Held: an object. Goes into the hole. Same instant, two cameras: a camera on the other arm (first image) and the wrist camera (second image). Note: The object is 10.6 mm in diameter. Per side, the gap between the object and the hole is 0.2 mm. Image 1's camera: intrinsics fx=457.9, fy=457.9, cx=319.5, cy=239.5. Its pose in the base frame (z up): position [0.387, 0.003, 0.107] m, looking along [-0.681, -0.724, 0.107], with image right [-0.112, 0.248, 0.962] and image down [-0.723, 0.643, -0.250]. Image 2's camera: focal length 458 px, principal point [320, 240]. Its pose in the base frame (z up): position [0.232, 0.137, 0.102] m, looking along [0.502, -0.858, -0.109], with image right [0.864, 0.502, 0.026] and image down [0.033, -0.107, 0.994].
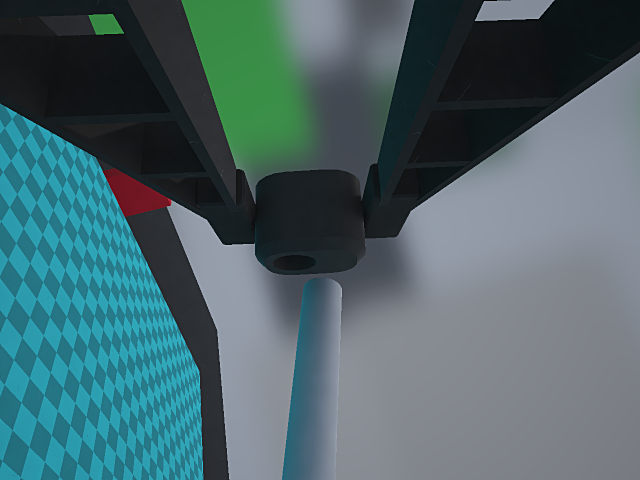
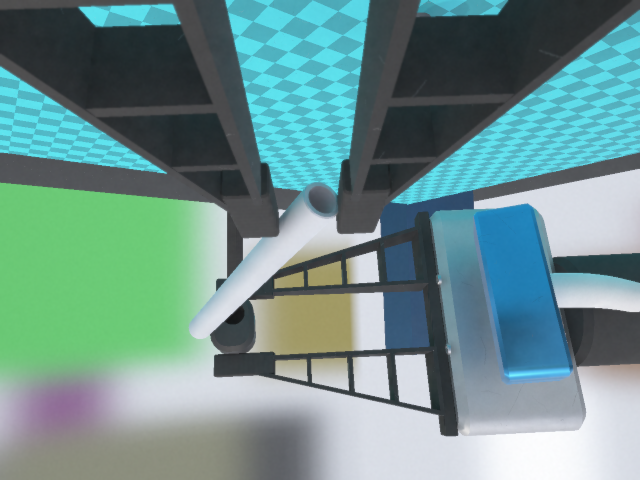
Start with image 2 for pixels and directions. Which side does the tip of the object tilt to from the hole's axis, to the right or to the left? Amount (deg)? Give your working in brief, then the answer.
Tip at [200, 327]
50 mm back along its center line: [232, 293]
If it were straight, that would be at [179, 306]
The difference has a component of 50.6 px to the right
At about 2.73 px/mm, that's 50.6 / 2.73 = 18.5 mm
Its back end leans asin(18.5 / 50) = 22° that way, so its tip points to the left
=> 22 degrees left

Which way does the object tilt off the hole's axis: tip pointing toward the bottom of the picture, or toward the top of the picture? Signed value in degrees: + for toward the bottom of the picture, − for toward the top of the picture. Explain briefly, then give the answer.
Tip at [200, 327]
50 mm back along its center line: [232, 293]
If it were straight, that would be at [179, 306]
The difference has a component of 16.2 px toward the top of the picture
At about 2.65 px/mm, that's 16.2 / 2.65 = 6.1 mm
Its back end leans asin(6.1 / 50) = 7° that way, so its tip points toward the bottom of the picture
=> 7

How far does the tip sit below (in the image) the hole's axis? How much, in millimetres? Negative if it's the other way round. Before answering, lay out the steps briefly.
Tip at [200, 327], hole at [233, 313]
Gap along the axis ≈ 2.7 mm
Pushed straight in, it lands at [201, 328]
Its miss has a component of 16.0 px toward the bottom of the picture
Scale that way ≈ 2.11 px/mm
Offset = 16.0 / 2.11 = 7.6 mm
=> 7.6
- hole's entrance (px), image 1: [294, 263]
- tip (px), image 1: [322, 290]
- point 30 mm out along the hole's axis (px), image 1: [297, 390]
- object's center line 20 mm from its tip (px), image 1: [317, 354]
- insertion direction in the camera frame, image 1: [-0.05, -0.92, 0.39]
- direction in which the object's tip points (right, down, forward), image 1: [0.06, -0.70, 0.71]
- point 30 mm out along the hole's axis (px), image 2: [227, 300]
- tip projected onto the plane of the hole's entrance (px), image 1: [322, 280]

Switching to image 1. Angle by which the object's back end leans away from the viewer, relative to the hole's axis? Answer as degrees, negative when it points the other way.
-22

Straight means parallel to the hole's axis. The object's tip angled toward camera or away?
away
